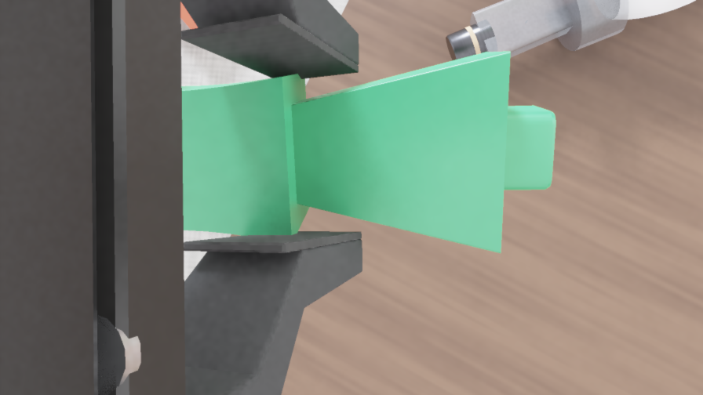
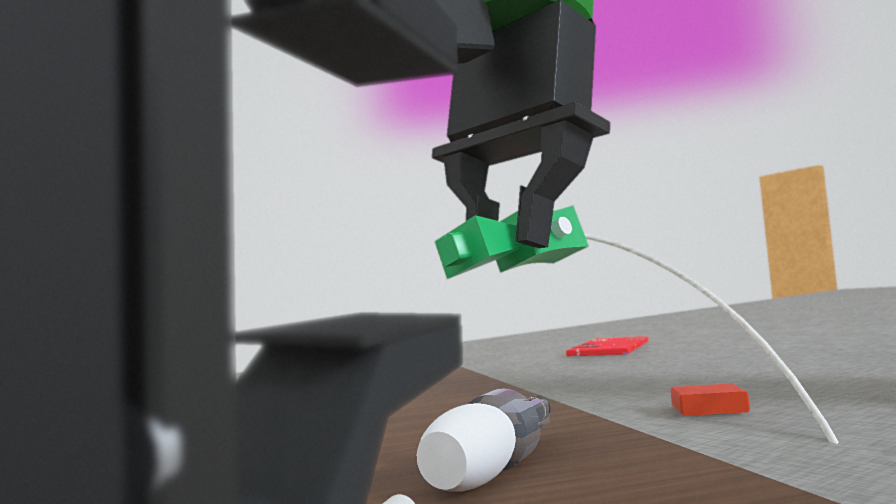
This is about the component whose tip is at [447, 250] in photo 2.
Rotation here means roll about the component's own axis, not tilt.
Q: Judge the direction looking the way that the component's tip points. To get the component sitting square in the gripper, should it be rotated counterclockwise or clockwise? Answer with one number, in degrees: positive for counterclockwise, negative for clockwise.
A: 16
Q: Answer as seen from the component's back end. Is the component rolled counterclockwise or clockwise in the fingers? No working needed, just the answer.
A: clockwise
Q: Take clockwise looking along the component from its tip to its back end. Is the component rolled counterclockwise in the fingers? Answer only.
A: yes
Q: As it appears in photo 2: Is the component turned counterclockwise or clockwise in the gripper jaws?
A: counterclockwise
